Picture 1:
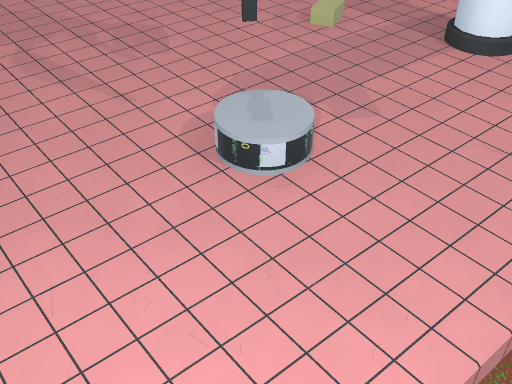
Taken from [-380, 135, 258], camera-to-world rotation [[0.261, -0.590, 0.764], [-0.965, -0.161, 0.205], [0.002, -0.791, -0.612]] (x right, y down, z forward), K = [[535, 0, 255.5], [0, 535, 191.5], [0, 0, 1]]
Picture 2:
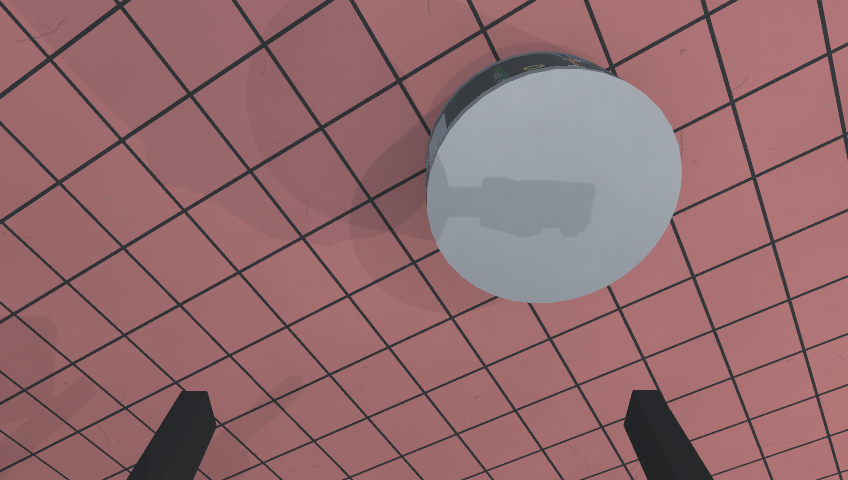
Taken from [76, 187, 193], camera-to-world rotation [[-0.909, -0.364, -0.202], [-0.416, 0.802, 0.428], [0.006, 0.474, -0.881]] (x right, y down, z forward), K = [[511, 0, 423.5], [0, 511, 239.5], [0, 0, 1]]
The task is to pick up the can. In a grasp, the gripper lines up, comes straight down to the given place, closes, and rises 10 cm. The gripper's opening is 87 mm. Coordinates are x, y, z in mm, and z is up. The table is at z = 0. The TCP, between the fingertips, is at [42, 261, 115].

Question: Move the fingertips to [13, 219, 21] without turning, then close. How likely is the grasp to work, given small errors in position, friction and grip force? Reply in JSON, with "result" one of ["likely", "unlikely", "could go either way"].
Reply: {"result": "likely"}

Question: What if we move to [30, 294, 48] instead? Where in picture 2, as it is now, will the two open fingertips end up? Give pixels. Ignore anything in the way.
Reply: [291, 334] and [534, 334]

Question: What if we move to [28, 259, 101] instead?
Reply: [296, 374] and [660, 374]

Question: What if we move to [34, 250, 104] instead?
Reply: [278, 348] and [668, 347]

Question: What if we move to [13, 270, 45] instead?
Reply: [361, 296] and [610, 296]
